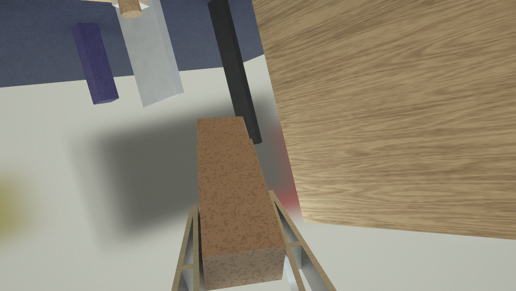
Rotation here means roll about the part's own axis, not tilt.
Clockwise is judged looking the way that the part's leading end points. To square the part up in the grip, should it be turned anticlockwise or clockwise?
anticlockwise
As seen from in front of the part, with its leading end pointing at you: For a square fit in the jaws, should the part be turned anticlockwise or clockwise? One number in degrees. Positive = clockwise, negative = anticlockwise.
7
